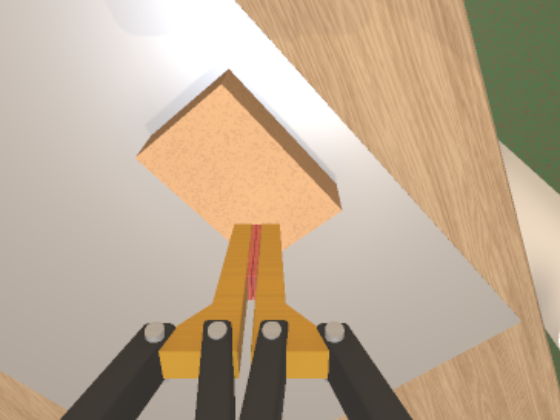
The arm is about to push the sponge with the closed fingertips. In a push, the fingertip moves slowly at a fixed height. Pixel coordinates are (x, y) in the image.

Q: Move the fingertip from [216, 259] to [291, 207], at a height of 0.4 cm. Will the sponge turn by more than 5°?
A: Yes.

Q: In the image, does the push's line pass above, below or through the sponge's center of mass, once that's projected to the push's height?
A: Below it

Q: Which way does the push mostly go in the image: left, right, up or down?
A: right
